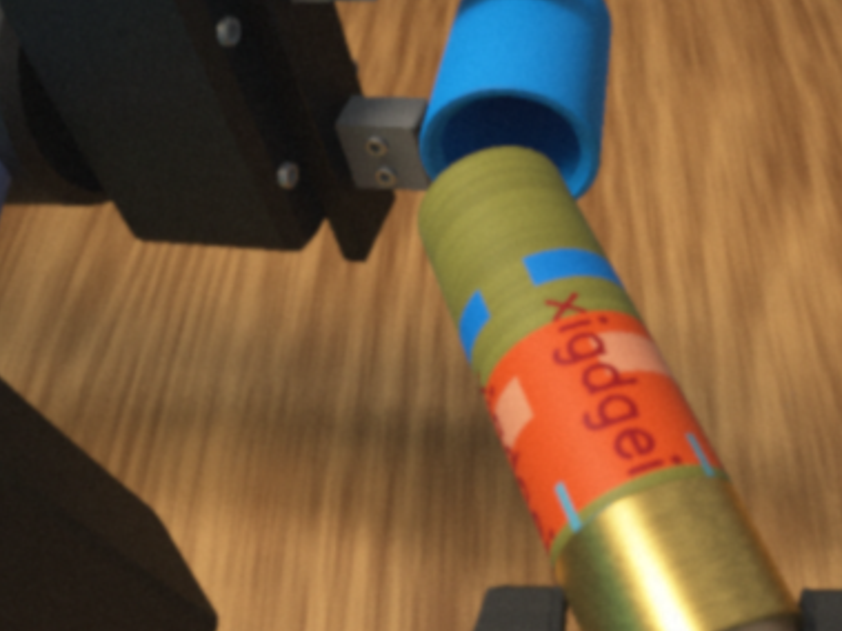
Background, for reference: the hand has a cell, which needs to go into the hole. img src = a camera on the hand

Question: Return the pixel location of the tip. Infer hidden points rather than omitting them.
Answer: (490,206)
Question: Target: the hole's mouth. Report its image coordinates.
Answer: (509,157)
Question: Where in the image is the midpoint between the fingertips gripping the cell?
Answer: (682,596)
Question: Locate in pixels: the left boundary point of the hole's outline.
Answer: (439,146)
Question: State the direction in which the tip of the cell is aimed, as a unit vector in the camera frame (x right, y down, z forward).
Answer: [-0.38, -0.79, 0.49]
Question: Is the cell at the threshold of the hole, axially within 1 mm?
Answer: No
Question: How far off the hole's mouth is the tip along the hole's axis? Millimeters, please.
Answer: 16.2 mm
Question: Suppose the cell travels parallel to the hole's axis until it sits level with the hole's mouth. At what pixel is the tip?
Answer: (505,130)
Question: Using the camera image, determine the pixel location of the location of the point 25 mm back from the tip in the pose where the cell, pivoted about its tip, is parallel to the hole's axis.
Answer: (465,354)
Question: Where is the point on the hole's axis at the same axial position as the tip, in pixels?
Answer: (495,233)
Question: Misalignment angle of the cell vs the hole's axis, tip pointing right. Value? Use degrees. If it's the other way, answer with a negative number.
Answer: -24
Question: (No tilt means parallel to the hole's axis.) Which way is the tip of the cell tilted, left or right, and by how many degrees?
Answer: Left, 24 degrees
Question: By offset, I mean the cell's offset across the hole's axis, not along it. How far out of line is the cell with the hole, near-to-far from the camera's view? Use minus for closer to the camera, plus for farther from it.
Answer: -5.3 mm
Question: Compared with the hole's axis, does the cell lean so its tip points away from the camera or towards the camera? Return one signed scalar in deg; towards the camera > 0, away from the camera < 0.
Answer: -8
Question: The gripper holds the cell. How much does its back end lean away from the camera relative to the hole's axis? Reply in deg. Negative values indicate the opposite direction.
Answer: -8
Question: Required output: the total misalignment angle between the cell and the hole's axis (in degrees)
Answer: 25
